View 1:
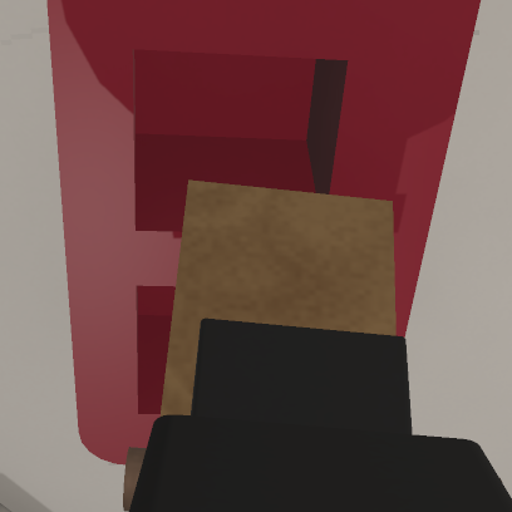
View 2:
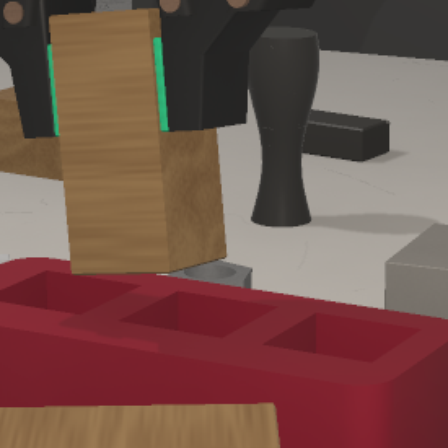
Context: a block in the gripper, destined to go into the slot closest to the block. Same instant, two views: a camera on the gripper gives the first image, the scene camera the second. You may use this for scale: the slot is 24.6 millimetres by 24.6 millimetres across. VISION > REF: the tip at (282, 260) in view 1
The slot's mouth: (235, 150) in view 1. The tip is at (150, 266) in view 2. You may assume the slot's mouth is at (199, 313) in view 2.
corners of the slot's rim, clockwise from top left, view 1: (132, 49), (348, 60), (323, 235), (135, 230)
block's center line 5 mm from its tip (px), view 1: (280, 290)
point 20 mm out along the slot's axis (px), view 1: (246, 250)
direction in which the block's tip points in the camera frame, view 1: [0.02, -0.84, 0.54]
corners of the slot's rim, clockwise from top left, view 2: (117, 321), (177, 290), (278, 306), (222, 338)
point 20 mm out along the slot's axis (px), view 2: (199, 222)
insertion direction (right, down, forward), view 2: [-0.04, 0.97, 0.26]
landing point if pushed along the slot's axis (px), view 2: (151, 315)
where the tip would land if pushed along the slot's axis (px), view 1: (275, 209)
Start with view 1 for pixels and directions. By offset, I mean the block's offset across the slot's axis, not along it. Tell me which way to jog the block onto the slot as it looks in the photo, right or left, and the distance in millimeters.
Left, 4.0 millimeters
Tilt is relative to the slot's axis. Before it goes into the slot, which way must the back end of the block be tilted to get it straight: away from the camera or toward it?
The back end must be tilted 7.7° toward the camera.
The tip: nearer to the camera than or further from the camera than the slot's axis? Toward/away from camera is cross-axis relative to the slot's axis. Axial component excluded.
further
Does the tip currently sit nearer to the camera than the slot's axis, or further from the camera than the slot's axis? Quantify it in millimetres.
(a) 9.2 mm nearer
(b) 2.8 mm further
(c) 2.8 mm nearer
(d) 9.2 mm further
d
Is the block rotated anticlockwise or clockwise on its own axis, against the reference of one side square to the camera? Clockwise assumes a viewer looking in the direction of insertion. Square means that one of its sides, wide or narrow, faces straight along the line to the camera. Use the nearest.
clockwise
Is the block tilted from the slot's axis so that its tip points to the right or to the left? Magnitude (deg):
right, 7.6°
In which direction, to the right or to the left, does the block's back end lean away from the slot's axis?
left
